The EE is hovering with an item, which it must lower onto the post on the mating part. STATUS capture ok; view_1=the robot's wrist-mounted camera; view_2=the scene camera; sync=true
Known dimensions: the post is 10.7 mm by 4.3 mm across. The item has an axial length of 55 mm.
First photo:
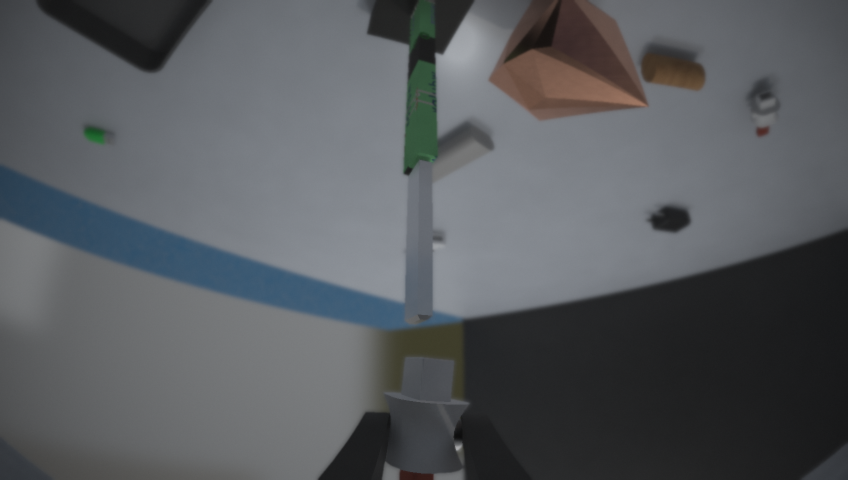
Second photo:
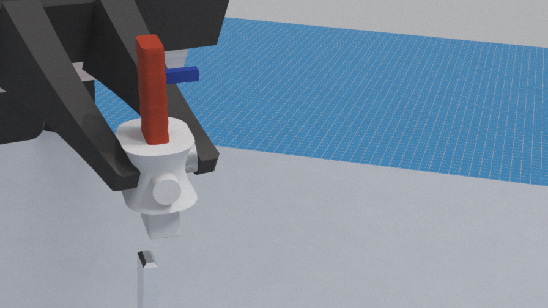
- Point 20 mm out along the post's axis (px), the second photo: [148, 191]
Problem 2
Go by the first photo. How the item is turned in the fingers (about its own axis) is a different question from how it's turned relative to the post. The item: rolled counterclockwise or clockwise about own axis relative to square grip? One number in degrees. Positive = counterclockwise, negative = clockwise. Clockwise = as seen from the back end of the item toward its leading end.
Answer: -21.3
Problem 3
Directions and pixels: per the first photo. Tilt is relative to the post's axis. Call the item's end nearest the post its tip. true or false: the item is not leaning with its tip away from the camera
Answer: true
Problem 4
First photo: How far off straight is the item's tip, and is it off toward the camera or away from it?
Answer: 1.9°, toward the camera
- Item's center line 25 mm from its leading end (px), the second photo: [155, 145]
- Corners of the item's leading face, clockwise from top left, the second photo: [140, 216], [170, 212], [180, 235], [149, 240]
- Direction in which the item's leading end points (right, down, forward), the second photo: [0.01, 0.92, 0.40]
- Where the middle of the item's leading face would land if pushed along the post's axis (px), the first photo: [428, 323]
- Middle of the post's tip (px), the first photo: [418, 322]
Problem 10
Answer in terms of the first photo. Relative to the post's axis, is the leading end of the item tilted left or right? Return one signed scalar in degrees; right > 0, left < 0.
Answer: +5.4
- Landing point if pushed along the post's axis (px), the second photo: [160, 256]
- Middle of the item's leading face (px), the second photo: [160, 225]
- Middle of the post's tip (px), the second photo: [147, 256]
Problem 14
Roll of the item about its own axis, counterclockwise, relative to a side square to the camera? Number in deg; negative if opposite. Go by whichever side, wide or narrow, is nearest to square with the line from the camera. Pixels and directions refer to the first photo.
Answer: -21.5
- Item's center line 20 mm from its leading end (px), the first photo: [421, 431]
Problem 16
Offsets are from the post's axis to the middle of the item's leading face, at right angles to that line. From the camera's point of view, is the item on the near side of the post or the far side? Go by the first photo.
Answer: The far side.
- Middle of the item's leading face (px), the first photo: [428, 358]
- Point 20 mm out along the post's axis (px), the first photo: [417, 396]
